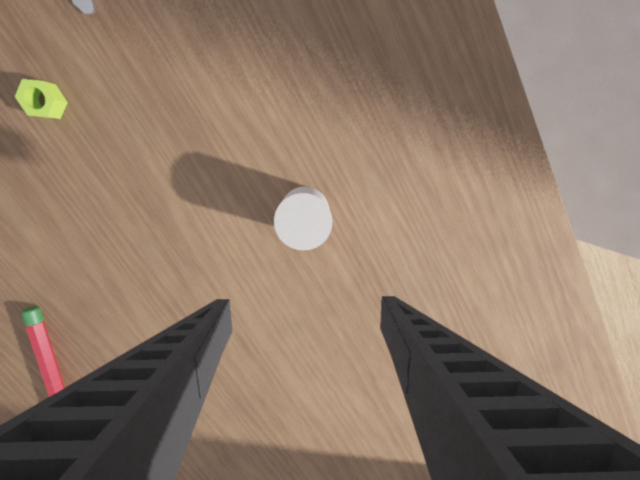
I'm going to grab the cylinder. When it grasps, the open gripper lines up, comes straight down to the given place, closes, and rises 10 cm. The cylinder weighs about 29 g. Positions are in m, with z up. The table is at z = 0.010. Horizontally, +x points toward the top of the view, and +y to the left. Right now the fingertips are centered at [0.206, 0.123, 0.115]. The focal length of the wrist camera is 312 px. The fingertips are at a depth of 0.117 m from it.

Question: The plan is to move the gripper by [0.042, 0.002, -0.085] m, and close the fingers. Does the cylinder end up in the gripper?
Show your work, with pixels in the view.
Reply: Open fingertips: [258, 182] and [351, 181]
Their height above the table: 0.020 m
Way in: clear.
The fingers overlap it by 0.019 m from their tips.
They meet a corner or a slope.
That's too steep for friction to hold.
Answer: No.
